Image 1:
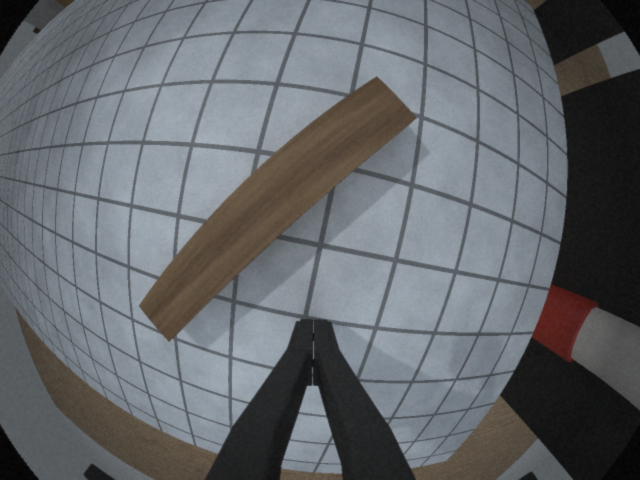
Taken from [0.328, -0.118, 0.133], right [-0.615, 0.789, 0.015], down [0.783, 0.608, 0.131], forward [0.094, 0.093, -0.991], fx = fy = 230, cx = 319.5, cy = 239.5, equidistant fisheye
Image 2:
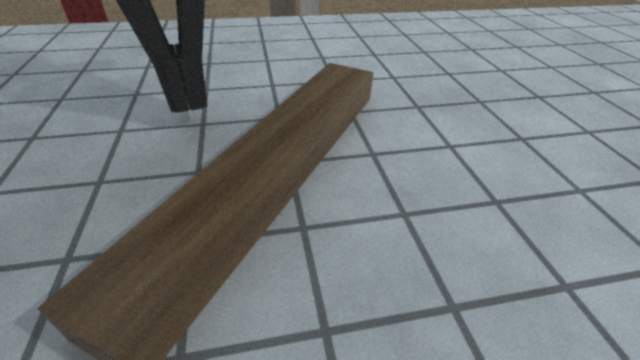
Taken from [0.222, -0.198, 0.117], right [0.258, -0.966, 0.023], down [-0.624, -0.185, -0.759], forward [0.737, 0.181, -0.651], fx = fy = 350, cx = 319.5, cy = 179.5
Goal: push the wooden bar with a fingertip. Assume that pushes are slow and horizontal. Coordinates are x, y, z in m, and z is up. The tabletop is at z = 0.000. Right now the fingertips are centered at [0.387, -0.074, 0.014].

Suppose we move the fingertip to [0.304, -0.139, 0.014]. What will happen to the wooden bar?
It slides, and turns counterclockwise by about 20° (seen from above).
